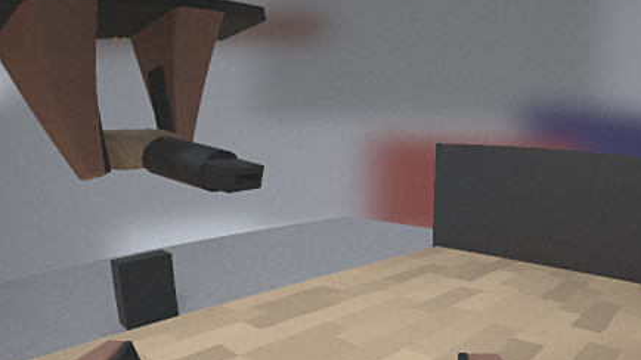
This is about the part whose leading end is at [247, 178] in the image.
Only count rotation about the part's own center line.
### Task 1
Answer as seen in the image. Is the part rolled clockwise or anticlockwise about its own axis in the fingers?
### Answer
Clockwise
